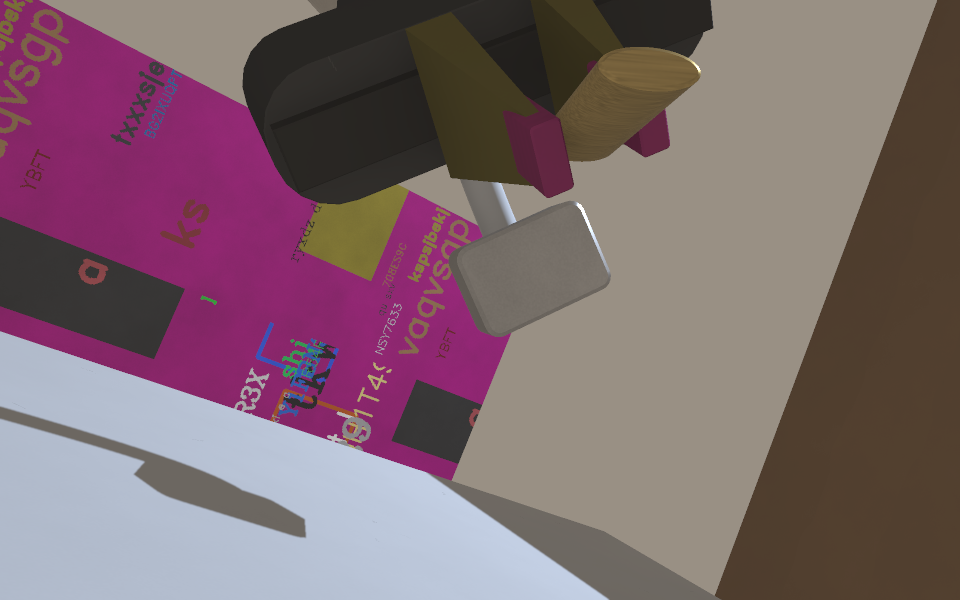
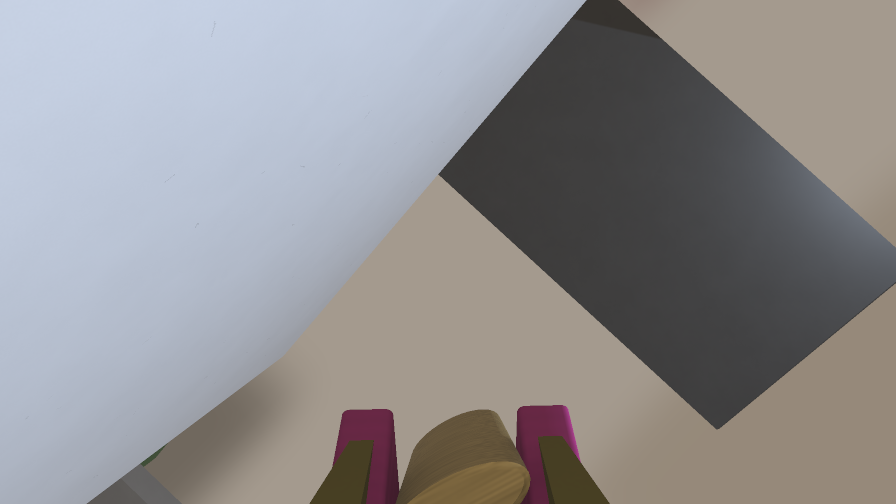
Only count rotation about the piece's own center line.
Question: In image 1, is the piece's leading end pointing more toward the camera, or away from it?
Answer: toward
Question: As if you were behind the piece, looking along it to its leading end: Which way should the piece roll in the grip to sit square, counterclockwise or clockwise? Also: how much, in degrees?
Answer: 26.1° clockwise
